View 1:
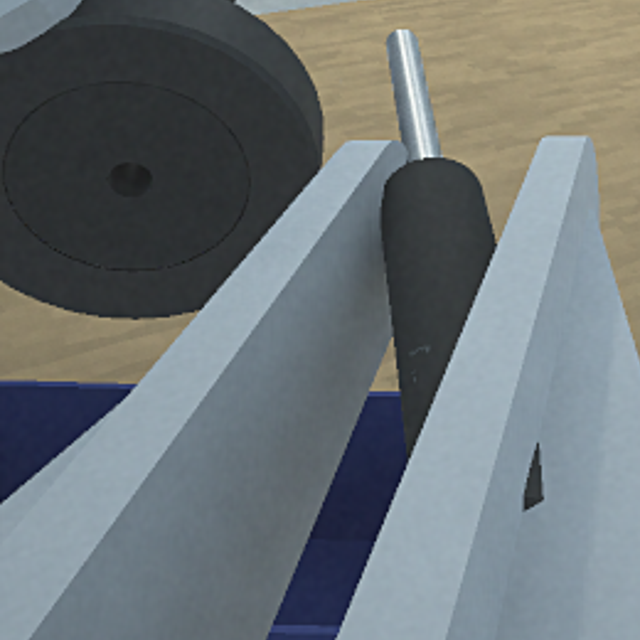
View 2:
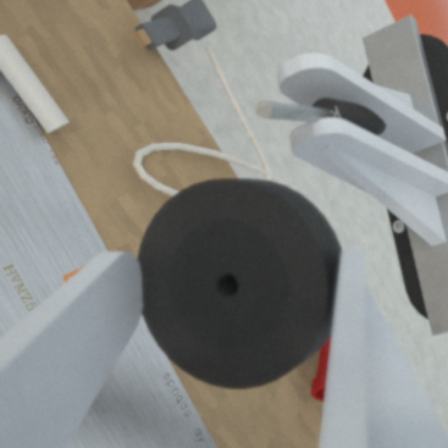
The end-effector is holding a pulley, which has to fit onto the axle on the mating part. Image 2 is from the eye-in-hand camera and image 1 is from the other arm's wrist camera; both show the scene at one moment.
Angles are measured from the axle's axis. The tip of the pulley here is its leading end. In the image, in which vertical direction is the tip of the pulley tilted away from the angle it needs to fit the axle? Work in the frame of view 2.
Down

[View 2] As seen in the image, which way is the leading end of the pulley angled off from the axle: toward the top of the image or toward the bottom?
bottom

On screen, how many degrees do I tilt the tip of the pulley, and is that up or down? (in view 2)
4°, up

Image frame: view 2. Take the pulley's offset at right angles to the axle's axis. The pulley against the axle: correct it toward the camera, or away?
toward the camera

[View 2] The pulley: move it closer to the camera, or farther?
Closer

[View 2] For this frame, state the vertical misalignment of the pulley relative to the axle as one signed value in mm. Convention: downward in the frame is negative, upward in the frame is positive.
-33.6 mm

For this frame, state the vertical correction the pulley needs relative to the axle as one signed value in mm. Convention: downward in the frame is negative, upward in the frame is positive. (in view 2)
+33.6 mm
